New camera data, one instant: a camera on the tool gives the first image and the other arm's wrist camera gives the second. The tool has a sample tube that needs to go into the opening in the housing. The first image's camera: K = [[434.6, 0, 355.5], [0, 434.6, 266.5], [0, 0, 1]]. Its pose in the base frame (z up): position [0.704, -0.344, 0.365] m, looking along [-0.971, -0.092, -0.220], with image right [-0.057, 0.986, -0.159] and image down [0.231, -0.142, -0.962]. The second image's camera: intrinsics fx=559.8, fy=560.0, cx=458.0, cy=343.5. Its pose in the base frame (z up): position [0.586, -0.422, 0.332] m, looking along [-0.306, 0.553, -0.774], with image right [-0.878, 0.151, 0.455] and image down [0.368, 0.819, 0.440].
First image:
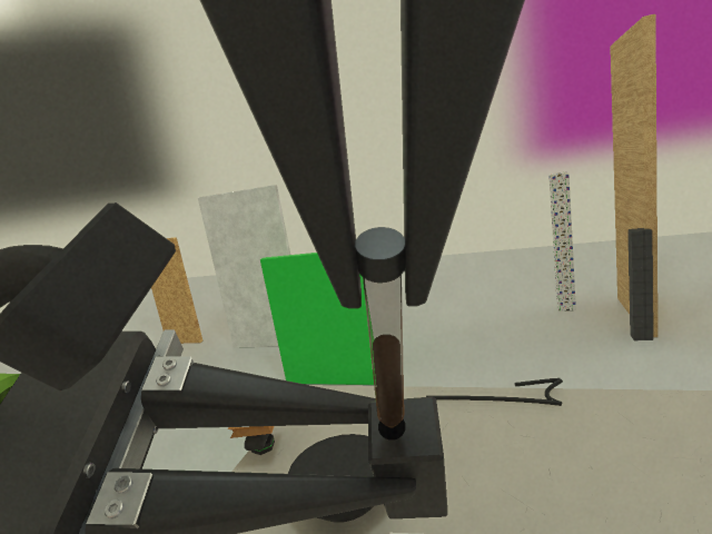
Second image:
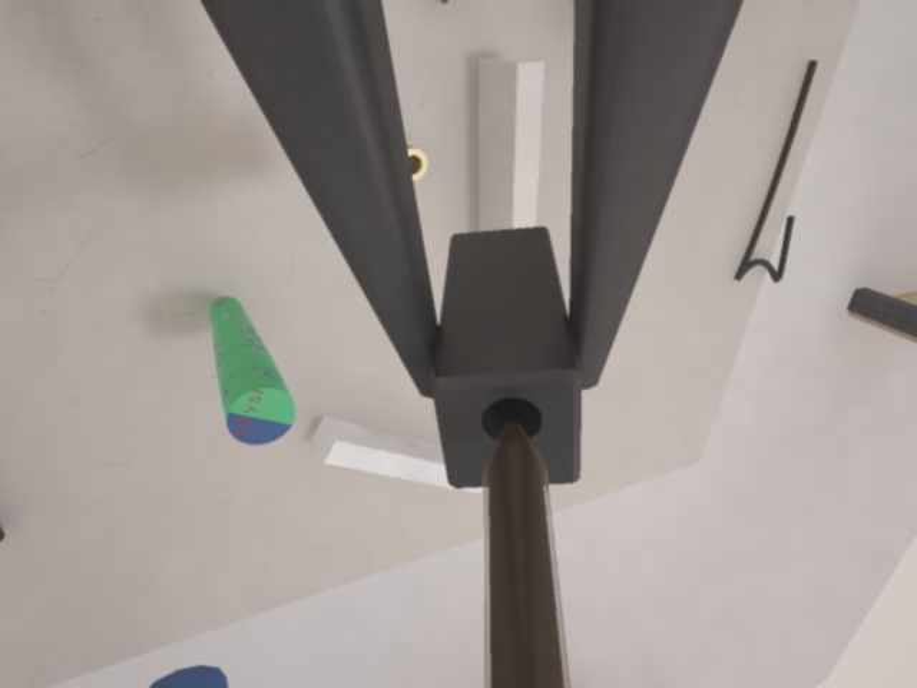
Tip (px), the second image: (512, 426)
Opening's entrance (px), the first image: (391, 426)
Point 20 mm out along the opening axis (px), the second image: (516, 513)
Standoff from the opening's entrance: 1 mm

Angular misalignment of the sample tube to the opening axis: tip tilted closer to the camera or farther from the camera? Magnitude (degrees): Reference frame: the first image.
Farther, 1 deg

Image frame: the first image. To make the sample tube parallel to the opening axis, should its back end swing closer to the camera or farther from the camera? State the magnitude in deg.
Farther, 1 deg
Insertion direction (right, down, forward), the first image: [0.17, 0.72, 0.67]
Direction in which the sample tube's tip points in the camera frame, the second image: [0.03, -0.63, 0.78]

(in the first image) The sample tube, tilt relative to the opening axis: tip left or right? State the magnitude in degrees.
Left, 5 deg
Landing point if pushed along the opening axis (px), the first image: (391, 426)
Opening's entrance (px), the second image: (511, 421)
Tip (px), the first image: (391, 424)
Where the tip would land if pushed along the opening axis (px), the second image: (512, 421)
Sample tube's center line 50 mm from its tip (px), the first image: (386, 347)

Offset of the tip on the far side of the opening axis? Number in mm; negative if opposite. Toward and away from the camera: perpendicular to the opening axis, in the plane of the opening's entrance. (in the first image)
0

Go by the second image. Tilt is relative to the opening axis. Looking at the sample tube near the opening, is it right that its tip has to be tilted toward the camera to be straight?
No
